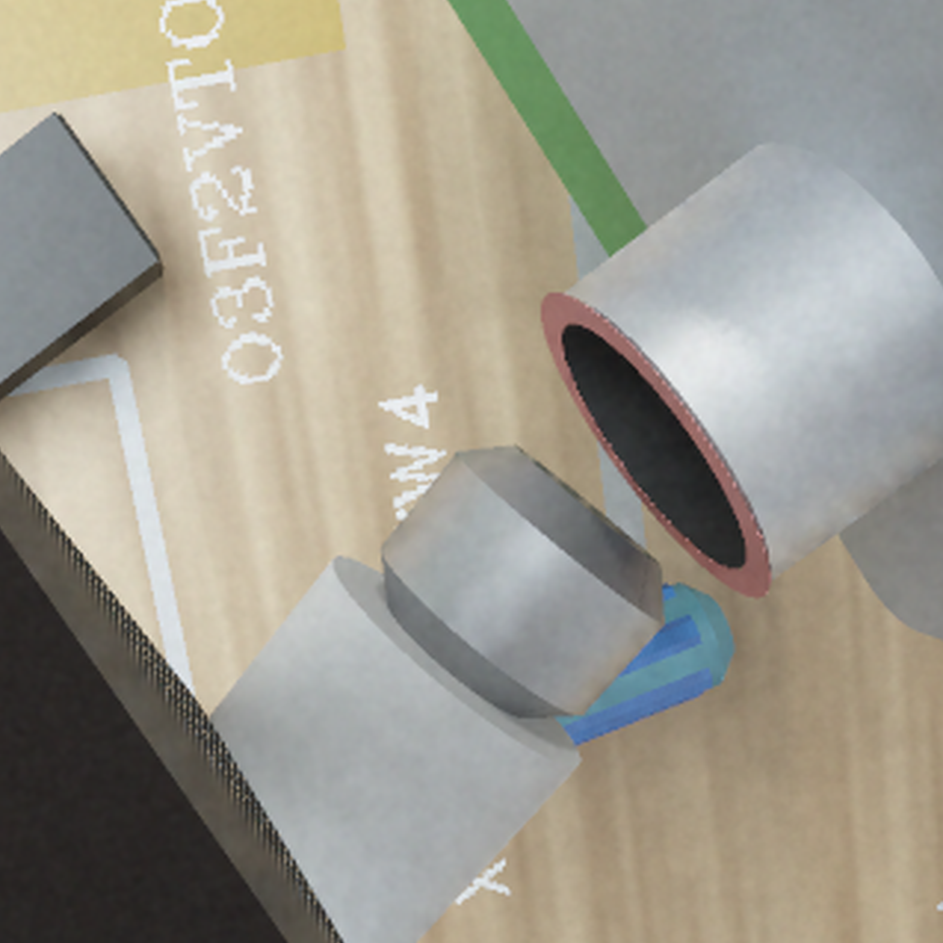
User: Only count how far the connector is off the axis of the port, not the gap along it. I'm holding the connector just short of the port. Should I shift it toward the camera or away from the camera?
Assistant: I should shift it toward the camera.
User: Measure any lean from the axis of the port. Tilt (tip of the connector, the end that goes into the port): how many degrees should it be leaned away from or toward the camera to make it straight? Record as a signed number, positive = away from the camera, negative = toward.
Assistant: 11.8°
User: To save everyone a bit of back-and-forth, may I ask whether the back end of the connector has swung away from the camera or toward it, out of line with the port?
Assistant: Away
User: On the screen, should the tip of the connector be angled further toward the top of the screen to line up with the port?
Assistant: No
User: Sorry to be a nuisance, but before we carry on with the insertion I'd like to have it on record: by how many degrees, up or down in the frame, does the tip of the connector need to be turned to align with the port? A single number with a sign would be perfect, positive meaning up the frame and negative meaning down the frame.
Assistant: -13.8°
